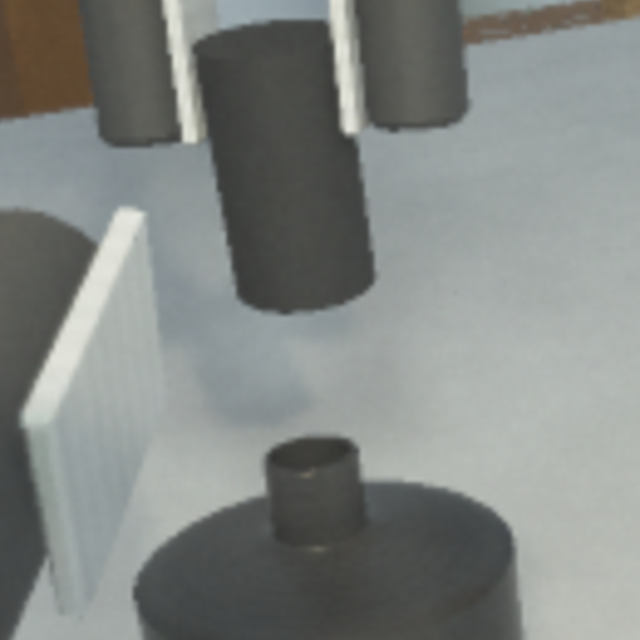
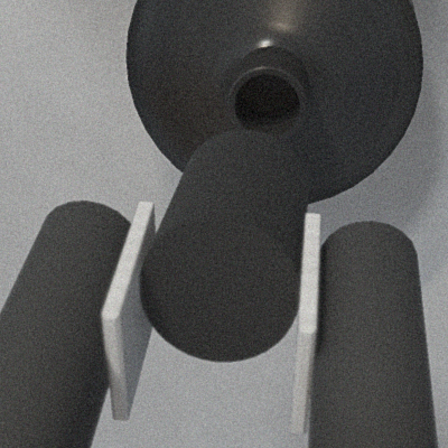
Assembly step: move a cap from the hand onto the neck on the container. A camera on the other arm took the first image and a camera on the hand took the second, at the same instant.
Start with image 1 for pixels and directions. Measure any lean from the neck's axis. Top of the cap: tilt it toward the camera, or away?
Away
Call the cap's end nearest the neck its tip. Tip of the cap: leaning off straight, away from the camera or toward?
Away
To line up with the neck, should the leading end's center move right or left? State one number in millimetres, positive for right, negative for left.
-2.6
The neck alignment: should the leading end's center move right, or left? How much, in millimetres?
2.6 mm left
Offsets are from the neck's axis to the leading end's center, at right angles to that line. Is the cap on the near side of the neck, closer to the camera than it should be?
No
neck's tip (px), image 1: (310, 453)
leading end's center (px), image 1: (307, 286)
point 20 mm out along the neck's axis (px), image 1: (289, 306)
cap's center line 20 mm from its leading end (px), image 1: (282, 133)
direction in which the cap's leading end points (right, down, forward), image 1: [0.08, 0.87, 0.48]
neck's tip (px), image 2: (267, 106)
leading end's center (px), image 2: (245, 190)
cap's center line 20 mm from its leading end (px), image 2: (230, 249)
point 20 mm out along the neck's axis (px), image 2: (257, 158)
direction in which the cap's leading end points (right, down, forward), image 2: [0.05, -0.49, 0.87]
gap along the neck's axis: 21.1 mm
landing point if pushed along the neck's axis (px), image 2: (257, 132)
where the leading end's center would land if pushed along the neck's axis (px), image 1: (328, 439)
